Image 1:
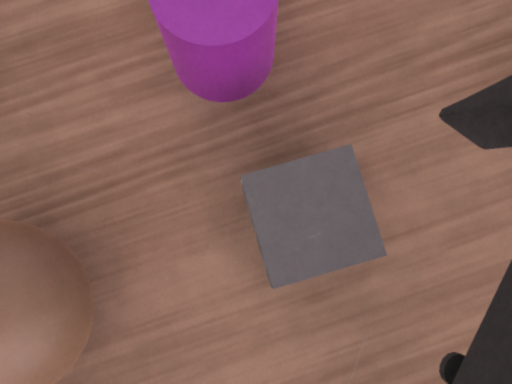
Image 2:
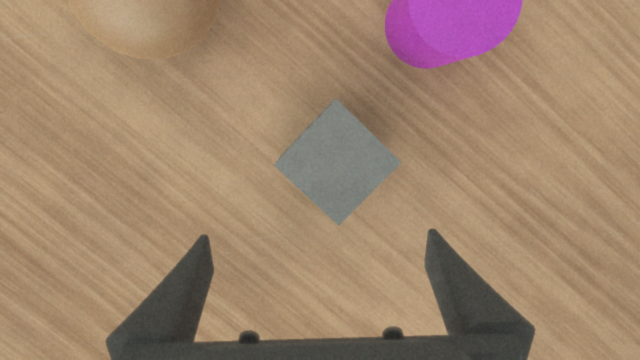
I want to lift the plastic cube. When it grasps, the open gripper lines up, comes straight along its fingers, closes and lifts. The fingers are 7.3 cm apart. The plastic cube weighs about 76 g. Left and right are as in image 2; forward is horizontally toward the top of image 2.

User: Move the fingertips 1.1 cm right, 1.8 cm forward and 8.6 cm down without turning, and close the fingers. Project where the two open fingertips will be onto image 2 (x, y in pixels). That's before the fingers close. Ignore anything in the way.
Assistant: [268, 166] and [409, 162]

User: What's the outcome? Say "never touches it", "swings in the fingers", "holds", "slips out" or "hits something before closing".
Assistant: holds

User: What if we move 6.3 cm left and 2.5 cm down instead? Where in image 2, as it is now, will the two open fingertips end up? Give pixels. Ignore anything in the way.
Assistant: [63, 233] and [249, 228]

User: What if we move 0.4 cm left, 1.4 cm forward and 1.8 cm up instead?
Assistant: [182, 226] and [428, 220]

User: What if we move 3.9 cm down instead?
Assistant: [231, 223] and [404, 219]

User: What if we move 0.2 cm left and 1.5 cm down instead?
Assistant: [215, 240] and [411, 235]
